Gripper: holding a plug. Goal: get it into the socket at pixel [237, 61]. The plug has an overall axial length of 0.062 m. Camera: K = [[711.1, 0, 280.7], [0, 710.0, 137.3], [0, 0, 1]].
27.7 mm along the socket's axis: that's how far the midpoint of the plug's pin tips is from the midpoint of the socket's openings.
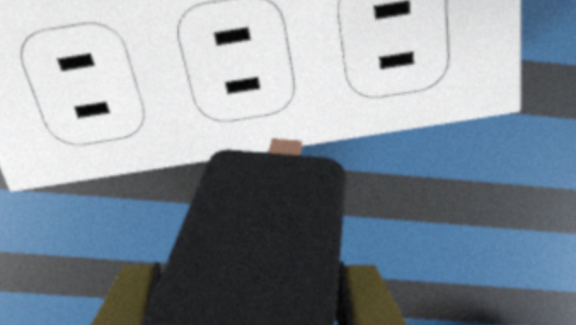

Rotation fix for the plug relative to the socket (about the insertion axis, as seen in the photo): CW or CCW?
CCW

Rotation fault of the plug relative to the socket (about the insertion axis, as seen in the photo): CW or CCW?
CW

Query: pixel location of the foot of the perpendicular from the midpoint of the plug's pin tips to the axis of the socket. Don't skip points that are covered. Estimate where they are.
(235, 116)

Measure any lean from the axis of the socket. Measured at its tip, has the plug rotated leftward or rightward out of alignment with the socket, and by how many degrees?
Rightward, 9°

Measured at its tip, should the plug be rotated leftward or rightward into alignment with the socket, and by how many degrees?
Leftward, 9°

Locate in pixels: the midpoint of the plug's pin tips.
(286, 167)

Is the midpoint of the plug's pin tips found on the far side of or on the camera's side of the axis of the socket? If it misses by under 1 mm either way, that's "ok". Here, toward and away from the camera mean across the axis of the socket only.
Far side

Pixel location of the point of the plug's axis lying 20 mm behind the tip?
(273, 224)
